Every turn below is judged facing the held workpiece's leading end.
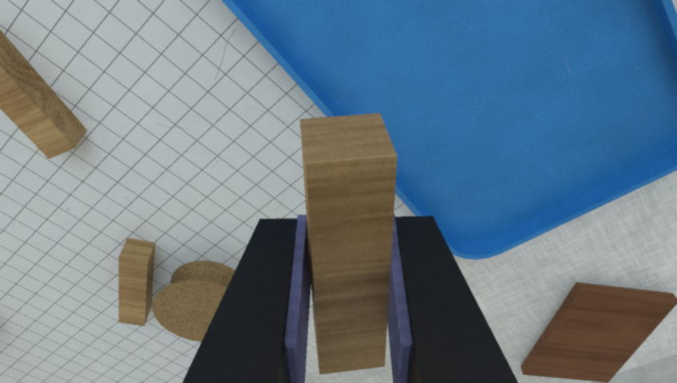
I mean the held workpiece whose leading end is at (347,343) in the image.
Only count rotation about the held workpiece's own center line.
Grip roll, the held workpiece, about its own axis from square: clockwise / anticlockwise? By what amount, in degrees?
Clockwise, 7 deg

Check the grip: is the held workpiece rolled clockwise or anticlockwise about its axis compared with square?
Clockwise
